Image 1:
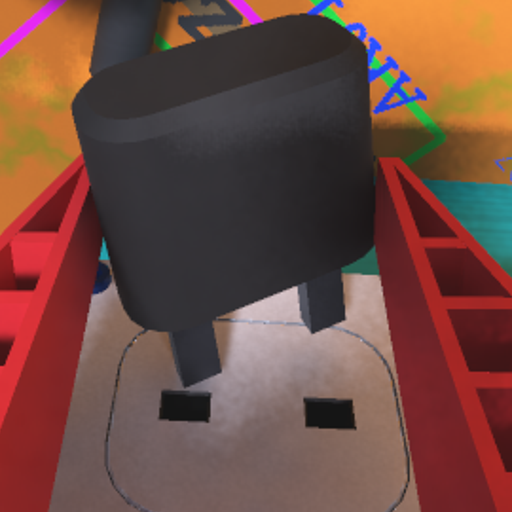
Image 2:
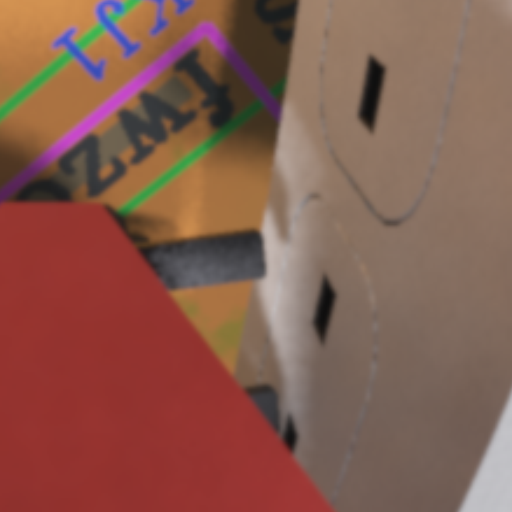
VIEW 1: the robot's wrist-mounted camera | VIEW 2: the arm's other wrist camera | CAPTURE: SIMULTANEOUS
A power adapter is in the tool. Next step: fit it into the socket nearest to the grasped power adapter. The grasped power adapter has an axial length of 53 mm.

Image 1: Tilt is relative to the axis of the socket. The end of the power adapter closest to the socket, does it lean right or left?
It leans right.
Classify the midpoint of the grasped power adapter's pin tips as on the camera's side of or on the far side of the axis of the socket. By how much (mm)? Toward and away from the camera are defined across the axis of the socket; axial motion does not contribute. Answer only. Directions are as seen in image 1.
9.8 mm to the far side
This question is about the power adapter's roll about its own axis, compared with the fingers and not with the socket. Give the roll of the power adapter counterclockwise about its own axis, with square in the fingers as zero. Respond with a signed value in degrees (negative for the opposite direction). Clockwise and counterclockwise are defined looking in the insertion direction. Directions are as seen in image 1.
23
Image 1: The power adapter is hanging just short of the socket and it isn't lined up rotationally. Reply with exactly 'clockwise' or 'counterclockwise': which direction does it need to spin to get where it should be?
clockwise
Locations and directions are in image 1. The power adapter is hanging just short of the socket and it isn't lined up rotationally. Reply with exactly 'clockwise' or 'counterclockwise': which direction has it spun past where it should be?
counterclockwise
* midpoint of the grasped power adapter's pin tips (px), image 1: (263, 346)
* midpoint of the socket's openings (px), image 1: (257, 409)
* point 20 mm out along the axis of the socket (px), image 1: (268, 313)
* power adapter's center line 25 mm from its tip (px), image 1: (244, 225)
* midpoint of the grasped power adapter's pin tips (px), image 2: (270, 332)
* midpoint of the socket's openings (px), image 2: (305, 380)
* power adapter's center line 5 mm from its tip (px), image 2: (234, 337)
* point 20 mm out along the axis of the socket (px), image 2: (150, 380)
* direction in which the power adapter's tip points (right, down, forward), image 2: [0.99, -0.13, -0.05]
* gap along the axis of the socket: 2.6 mm
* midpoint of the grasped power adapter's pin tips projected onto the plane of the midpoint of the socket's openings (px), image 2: (288, 332)
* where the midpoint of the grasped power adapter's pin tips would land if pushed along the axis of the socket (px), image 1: (261, 358)
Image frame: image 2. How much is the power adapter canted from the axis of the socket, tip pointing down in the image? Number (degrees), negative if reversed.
-9
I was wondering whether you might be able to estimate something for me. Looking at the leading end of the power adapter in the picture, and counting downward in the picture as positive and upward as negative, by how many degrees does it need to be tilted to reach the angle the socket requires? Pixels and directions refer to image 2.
+9°
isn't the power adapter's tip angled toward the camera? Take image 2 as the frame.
yes
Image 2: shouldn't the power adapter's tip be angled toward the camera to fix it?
no
